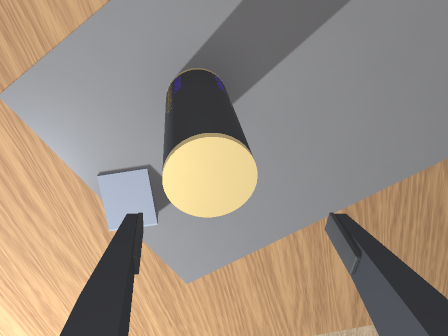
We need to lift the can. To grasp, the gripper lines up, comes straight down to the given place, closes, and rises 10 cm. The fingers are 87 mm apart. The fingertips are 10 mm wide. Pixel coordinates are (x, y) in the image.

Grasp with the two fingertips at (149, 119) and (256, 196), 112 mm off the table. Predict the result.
It's held firmly, and lifts cleanly.
